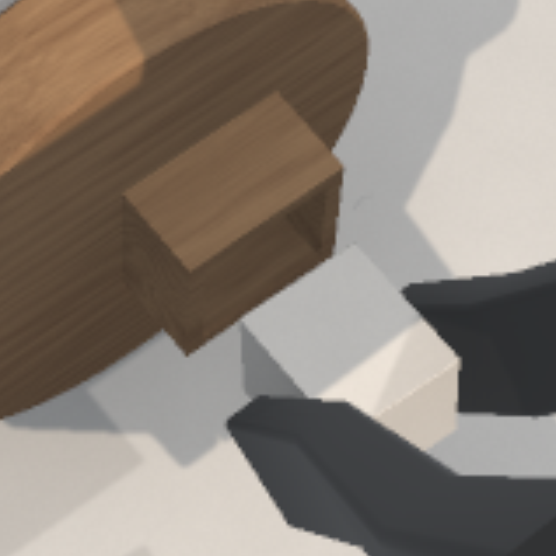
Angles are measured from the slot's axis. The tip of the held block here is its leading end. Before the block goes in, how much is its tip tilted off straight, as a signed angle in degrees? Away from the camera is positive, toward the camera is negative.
+6°

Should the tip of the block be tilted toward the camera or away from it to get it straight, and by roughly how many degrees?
Toward the camera, 6°

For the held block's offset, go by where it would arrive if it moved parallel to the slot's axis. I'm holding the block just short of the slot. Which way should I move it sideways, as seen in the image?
Right.
